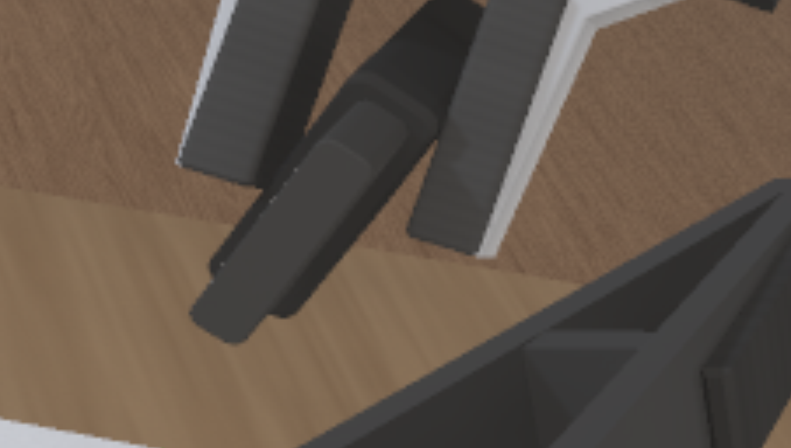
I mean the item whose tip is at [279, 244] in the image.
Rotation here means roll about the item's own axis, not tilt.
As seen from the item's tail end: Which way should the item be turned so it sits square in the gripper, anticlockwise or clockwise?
Clockwise
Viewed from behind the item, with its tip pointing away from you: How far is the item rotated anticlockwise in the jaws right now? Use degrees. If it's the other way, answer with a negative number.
19
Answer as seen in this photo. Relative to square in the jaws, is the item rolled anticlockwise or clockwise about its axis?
Clockwise
